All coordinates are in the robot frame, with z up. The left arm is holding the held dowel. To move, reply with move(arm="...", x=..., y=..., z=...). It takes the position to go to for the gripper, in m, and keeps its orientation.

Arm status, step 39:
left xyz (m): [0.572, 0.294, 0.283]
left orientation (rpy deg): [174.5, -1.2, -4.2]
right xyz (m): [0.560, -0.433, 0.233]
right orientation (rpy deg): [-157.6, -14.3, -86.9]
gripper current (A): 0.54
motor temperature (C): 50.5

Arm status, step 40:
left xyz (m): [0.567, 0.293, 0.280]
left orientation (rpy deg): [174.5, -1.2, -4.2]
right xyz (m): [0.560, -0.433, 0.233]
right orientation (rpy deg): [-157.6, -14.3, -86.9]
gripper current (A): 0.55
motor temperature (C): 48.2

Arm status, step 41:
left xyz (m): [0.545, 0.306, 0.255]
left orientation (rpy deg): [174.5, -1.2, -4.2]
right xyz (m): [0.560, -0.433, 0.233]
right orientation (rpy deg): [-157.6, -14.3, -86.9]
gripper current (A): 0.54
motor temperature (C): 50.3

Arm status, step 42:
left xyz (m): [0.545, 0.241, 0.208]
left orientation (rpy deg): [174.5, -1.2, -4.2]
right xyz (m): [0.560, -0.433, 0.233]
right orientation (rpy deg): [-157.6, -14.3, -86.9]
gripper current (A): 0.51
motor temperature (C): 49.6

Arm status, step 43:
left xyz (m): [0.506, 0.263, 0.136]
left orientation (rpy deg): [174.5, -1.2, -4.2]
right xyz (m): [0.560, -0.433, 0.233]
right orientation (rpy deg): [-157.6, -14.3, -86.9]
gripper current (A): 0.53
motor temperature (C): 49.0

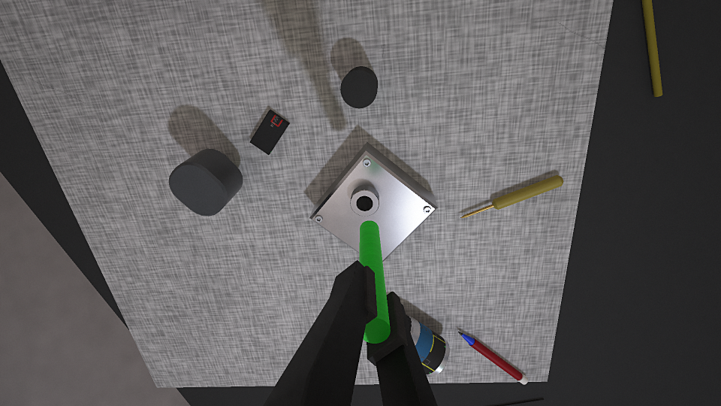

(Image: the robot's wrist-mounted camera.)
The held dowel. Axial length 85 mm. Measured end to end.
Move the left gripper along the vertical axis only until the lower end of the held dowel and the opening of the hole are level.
move(arm="left", x=0.506, y=0.263, z=0.093)

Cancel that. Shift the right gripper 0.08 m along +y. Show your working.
Now at [0.560, -0.433, 0.233]
Move by [0.000, 0.080, 0.000]
x: 0.560 + 0.000 = 0.560
y: -0.433 + 0.080 = -0.353
z: 0.233 + 0.000 = 0.233
Final answer: move(arm="right", x=0.560, y=-0.353, z=0.233)
